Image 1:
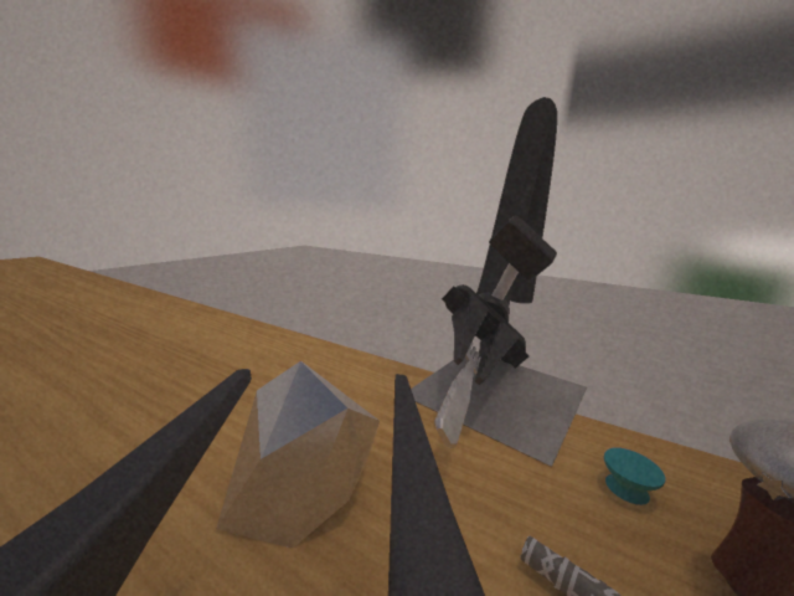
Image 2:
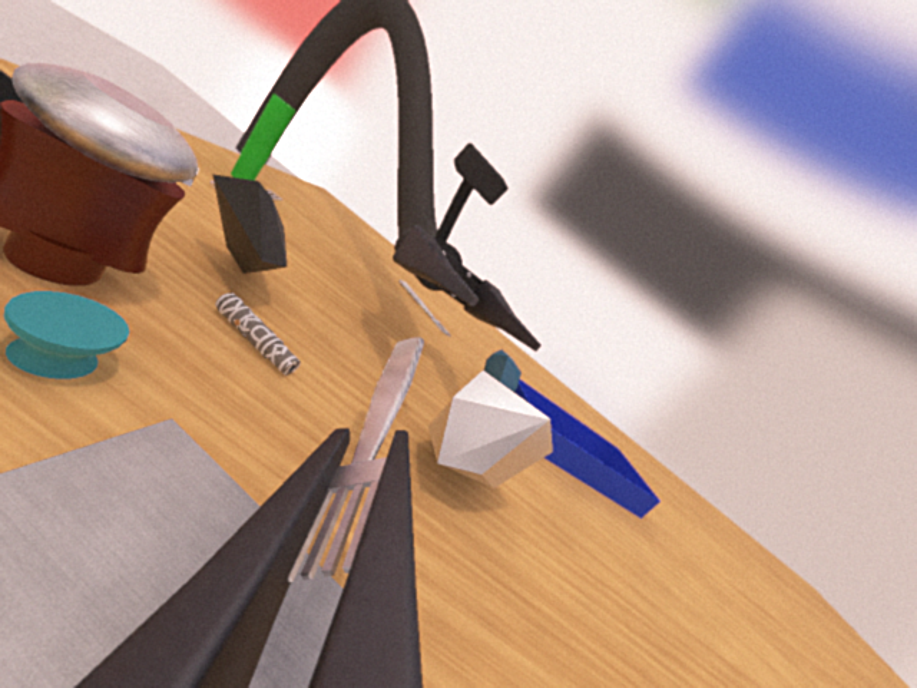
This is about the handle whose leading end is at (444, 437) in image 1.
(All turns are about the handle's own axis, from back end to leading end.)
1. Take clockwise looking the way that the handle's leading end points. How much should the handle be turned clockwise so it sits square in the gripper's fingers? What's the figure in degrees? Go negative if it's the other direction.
17

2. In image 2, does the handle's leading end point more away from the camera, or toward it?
away
